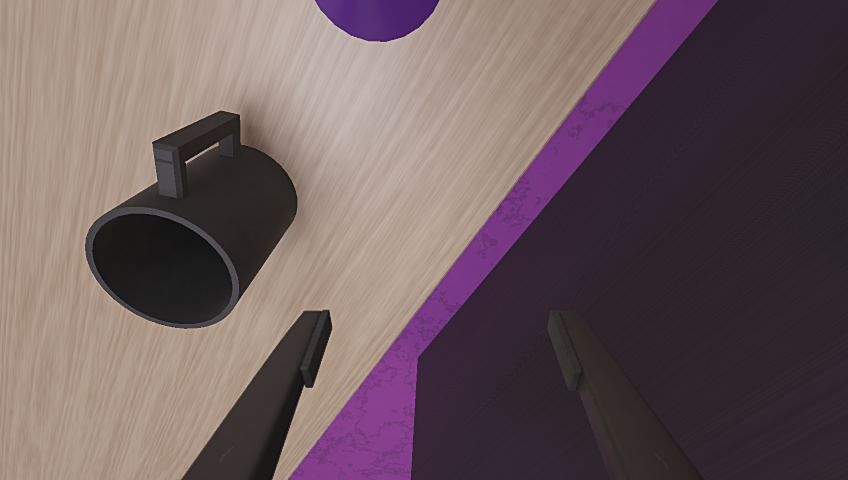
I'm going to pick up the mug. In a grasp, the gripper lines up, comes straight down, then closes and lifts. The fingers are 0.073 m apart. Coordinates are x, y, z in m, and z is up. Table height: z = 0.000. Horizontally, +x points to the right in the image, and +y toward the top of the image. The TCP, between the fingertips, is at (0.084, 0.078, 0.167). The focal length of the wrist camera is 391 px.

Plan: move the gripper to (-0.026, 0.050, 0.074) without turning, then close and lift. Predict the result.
It's held firmly, and lifts cleanly.

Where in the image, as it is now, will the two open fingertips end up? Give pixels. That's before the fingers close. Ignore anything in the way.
(189, 243) and (312, 242)

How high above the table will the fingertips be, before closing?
0.074 m
